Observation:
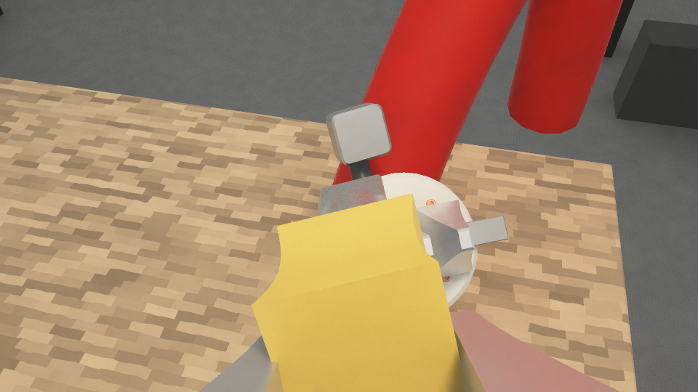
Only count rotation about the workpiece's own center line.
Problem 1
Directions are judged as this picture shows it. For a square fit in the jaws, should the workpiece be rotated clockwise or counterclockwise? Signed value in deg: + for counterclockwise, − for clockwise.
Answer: -7.1

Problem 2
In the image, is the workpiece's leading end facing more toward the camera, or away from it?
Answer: Away

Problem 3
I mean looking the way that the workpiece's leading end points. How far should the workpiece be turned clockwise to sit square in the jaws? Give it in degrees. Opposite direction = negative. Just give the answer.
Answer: 7.1

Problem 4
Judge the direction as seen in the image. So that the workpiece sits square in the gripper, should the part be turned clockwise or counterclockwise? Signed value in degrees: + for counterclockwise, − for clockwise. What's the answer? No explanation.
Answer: -7.1
